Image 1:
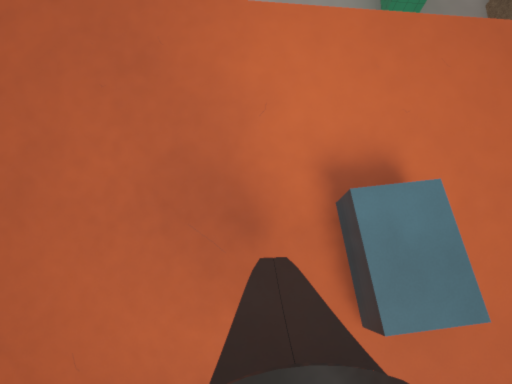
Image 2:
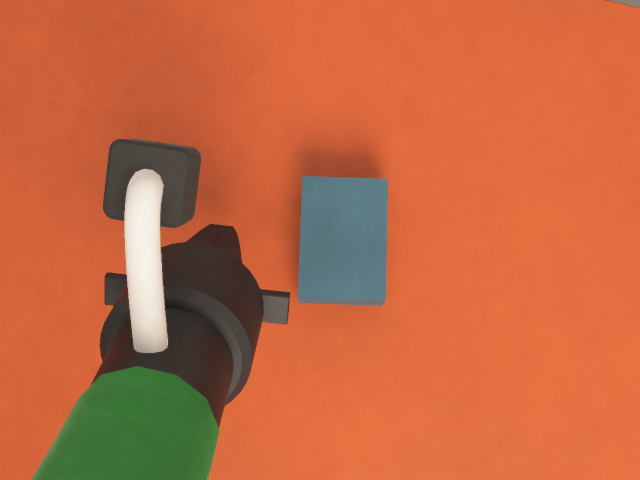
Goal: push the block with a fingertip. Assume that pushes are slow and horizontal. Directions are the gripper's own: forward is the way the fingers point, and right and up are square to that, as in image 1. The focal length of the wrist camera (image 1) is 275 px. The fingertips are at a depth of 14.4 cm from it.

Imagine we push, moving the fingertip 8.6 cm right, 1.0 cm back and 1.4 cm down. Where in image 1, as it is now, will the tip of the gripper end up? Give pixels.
(442, 296)

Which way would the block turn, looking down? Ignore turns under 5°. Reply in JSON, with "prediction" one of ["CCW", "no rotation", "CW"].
{"prediction": "CCW"}

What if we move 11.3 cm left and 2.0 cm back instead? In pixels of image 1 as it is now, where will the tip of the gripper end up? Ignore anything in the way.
(24, 305)
